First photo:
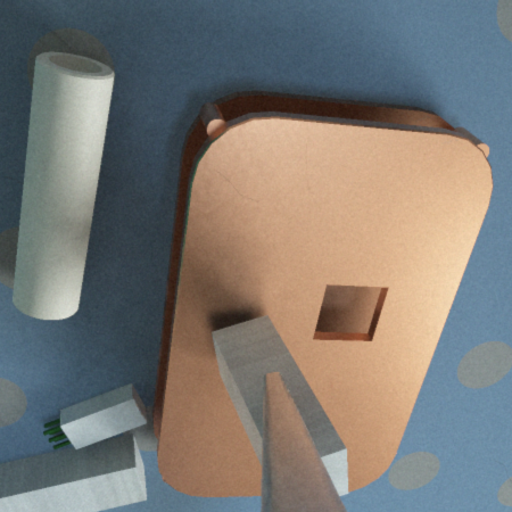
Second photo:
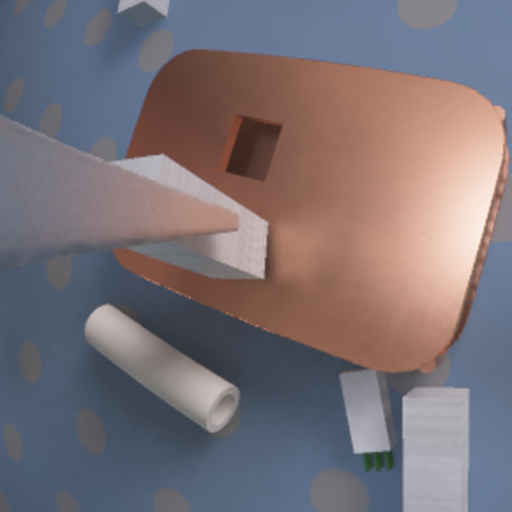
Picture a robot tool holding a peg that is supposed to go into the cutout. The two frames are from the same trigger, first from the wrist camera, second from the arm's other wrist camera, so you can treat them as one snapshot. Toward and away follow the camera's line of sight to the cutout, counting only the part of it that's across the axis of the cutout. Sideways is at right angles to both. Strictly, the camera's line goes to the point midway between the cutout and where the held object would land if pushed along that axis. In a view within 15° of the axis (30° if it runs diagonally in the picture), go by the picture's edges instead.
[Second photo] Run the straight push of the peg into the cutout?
No. Tilt the peg's tail end 8.4° down in the image, pivoting on its tip. Turn it 17.1° clockwise, as seen from its tail end. Move the peg 29.8 mm up in the image and 11.2 mm away from the camera. Then push it straight in.
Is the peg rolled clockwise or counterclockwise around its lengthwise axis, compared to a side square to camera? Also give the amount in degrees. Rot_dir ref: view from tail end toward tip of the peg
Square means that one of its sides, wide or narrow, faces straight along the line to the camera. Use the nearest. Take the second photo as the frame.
22.4° counterclockwise
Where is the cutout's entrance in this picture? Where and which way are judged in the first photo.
[350, 313]
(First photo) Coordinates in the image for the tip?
[243, 345]
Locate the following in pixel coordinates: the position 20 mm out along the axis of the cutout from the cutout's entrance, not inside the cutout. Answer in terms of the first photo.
[373, 355]
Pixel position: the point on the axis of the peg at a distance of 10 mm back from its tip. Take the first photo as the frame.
[254, 367]
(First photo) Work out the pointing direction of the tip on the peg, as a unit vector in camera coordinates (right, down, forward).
[-0.29, -0.60, 0.75]
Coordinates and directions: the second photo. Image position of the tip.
[240, 250]
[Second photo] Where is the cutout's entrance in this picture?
[249, 146]
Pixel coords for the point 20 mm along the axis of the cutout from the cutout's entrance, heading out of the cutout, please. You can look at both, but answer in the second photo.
[211, 127]
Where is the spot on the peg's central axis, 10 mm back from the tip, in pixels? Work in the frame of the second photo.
[223, 242]
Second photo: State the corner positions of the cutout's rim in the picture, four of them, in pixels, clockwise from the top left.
[235, 114], [283, 123], [264, 182], [217, 170]
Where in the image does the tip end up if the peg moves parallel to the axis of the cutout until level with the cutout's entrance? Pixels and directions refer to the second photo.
[246, 251]
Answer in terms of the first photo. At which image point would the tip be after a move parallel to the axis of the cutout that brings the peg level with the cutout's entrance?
[241, 339]
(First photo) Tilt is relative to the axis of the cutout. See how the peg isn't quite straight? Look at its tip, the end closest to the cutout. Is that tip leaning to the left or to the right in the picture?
Left
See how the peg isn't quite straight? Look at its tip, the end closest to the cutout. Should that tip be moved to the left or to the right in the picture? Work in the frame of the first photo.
Right
